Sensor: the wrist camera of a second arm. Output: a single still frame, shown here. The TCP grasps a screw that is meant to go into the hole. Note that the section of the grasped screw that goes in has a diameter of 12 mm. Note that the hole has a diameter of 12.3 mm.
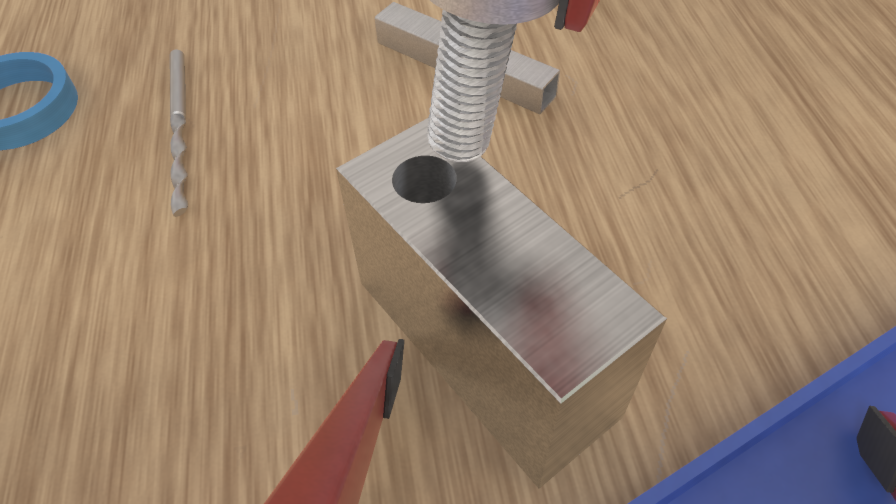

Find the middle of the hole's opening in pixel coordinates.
(424, 178)
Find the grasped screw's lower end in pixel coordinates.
(457, 139)
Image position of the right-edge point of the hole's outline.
(456, 177)
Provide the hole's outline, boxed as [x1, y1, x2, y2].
[392, 155, 456, 203]
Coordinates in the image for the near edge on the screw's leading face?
(458, 163)
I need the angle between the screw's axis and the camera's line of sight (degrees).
44°
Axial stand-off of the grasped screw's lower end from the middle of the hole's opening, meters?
0.0055 m
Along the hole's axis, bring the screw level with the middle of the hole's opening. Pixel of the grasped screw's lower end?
(458, 160)
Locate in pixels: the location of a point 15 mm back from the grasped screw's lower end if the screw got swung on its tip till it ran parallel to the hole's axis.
(456, 75)
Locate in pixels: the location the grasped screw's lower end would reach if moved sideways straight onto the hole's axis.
(422, 158)
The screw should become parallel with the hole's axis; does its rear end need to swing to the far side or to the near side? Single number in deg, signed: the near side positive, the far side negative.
-3
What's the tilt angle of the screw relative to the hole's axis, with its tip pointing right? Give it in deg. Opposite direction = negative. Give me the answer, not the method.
-8
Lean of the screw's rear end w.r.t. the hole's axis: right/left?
right
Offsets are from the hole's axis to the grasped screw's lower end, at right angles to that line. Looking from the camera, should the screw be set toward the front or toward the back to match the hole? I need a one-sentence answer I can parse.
It should be set toward the front.
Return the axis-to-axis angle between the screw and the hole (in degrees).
8°
